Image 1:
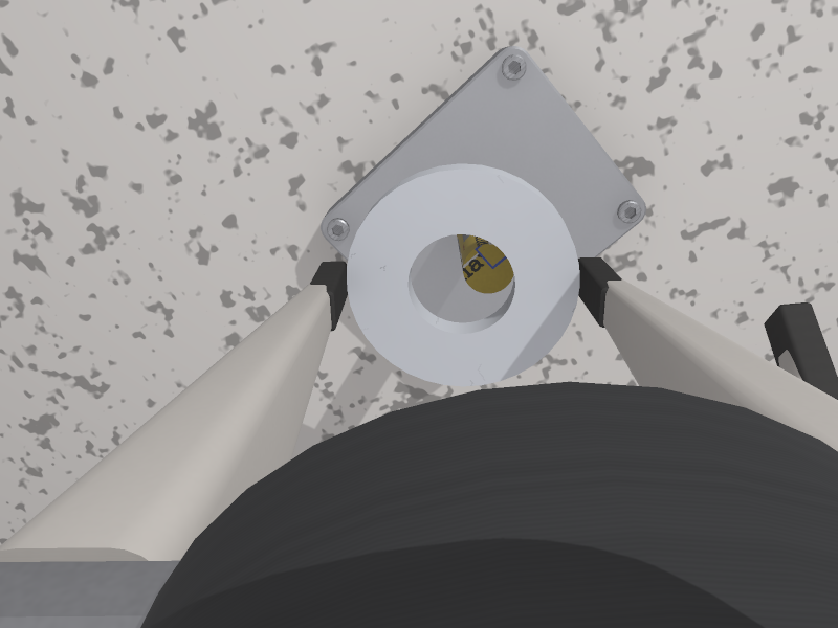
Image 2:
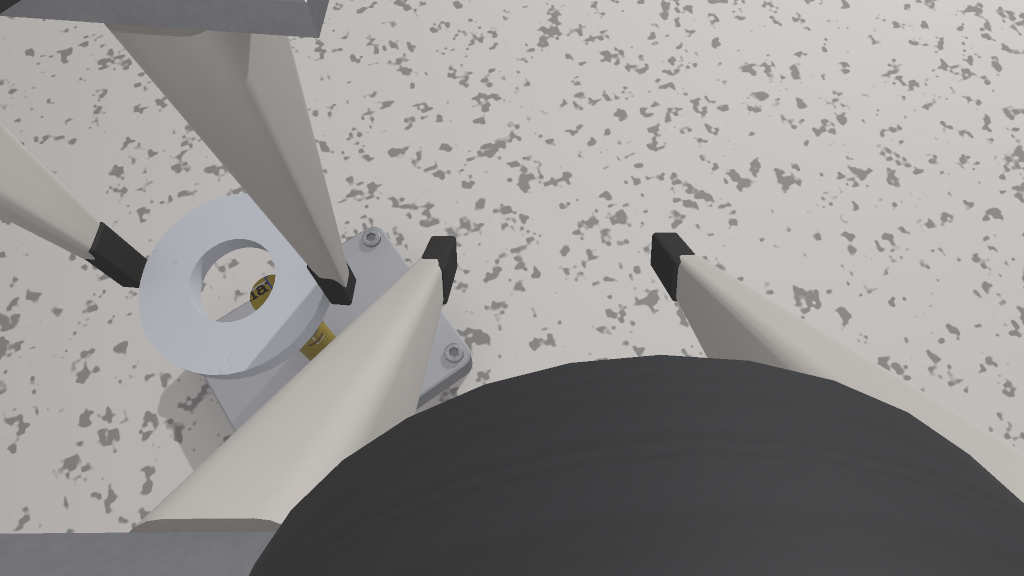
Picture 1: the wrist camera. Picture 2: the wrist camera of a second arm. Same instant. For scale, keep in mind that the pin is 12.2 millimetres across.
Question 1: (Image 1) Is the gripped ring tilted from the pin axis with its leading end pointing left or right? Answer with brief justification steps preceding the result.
Leading end at [462, 276]
10 mm back along its center line: [460, 292]
If it were straight, that would be at [464, 290]
The difference has a component of 4.1 px left
At about 4.67 px/mm, that's 4.1 / 4.67 = 0.9 mm
Its rear end leans asin(0.9 / 10) = 5° that way, so its leading end points right
Answer: Right
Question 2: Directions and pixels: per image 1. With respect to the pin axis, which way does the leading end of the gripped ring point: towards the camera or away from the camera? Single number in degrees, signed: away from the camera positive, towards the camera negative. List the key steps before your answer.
Leading end at [462, 276]
10 mm back along its center line: [460, 292]
If it were straight, that would be at [464, 290]
The difference has a component of 1.3 px away from the camera
At about 4.39 px/mm, that's 1.3 / 4.39 = 0.3 mm
Its rear end leans asin(0.3 / 10) = 2° that way, so its leading end points towards the camera
Answer: -2
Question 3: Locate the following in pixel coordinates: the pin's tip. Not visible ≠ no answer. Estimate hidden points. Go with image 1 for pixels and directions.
[488, 269]
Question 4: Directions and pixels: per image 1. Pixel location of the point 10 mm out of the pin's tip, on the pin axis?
[493, 283]
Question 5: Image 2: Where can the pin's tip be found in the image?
[271, 294]
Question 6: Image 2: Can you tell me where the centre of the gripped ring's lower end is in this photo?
[242, 287]
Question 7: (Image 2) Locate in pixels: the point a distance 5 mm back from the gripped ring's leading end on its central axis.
[233, 280]
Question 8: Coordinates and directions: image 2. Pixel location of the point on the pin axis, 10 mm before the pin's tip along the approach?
[258, 280]
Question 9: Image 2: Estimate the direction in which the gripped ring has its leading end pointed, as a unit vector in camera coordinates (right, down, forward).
[0.08, 0.33, 0.94]
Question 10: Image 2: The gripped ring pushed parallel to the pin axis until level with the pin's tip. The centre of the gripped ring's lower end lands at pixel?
[248, 292]
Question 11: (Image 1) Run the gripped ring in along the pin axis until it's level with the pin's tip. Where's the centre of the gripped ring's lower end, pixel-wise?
[461, 270]
